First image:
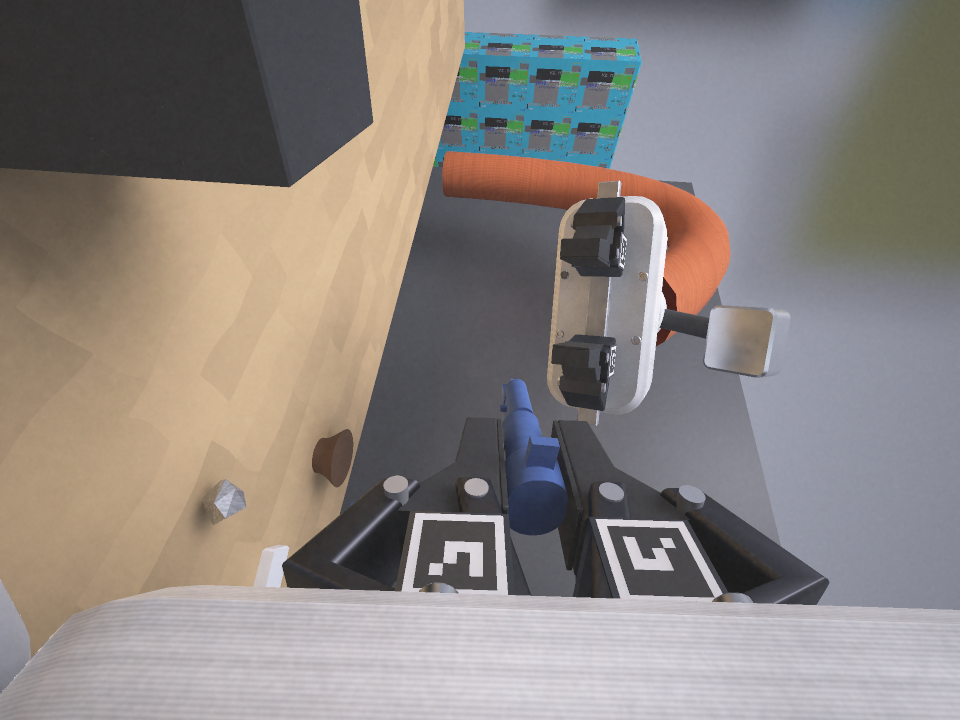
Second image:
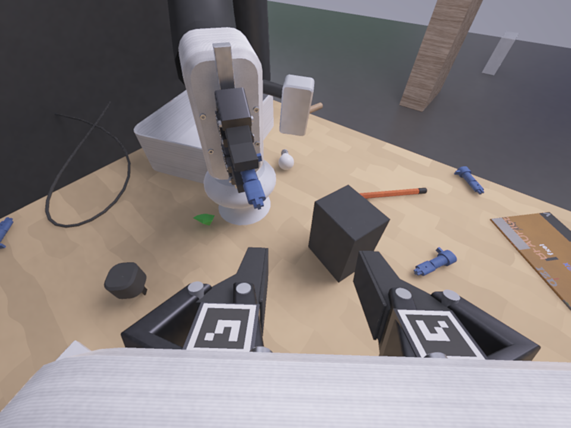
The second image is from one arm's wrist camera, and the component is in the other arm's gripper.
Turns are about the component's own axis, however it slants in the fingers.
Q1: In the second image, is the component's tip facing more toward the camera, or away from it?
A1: toward

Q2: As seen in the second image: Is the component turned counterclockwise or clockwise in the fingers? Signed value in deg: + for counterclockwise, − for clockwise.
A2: 5.7

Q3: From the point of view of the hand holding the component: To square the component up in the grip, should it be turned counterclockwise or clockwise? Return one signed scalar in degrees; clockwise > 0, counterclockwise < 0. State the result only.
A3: -5.7

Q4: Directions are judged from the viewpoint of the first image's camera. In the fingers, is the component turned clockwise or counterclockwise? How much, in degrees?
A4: 5.7° clockwise
